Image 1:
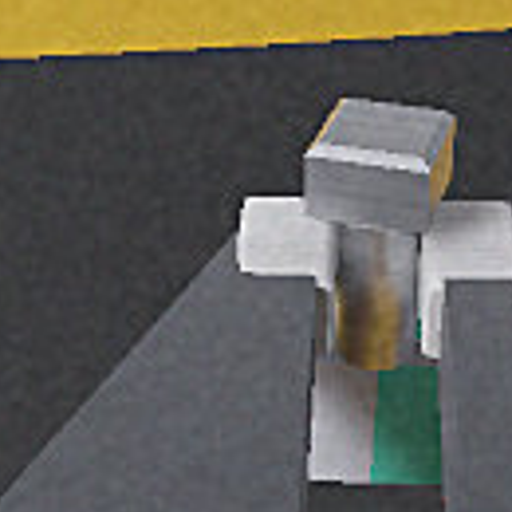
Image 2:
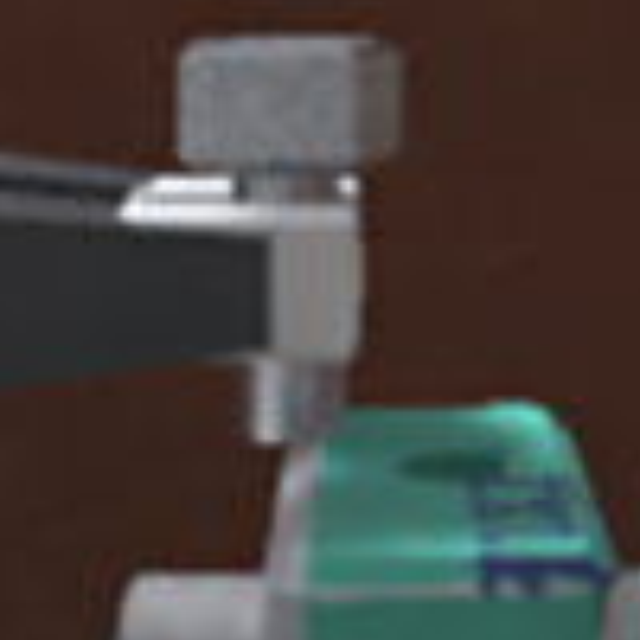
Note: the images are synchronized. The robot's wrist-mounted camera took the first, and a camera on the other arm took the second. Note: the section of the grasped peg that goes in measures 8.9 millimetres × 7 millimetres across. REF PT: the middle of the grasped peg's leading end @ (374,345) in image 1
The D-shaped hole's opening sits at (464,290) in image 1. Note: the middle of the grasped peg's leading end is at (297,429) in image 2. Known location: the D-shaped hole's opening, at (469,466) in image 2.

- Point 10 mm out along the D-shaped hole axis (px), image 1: (471,219)
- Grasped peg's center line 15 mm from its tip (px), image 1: (379,231)
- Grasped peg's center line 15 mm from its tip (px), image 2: (294,219)
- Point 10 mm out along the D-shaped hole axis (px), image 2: (468,317)
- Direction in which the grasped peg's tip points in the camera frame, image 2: [0.01, 1.00, 0.03]
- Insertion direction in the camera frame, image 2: [0.01, 1.00, 0.05]
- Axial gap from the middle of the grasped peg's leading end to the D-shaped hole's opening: 0 mm
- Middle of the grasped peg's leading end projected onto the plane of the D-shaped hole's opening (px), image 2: (297,432)
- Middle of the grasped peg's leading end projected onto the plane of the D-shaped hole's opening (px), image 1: (374,347)

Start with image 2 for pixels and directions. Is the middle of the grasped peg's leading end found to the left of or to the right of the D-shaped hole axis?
Left

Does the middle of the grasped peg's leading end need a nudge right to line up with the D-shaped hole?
Yes

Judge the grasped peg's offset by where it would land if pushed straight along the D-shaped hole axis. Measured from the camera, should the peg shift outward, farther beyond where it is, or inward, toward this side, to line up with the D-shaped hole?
Inward

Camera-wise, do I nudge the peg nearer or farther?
nearer

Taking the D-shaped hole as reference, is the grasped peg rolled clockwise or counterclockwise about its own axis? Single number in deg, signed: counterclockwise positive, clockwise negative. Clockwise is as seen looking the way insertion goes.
-14

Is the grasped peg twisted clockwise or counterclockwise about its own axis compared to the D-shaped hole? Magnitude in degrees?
14 degrees clockwise

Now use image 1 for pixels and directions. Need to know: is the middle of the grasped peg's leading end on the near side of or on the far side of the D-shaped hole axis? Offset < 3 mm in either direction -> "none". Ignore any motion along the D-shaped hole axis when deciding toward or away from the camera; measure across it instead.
Near side

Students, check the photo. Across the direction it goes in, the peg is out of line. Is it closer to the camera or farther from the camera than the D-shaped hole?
Closer
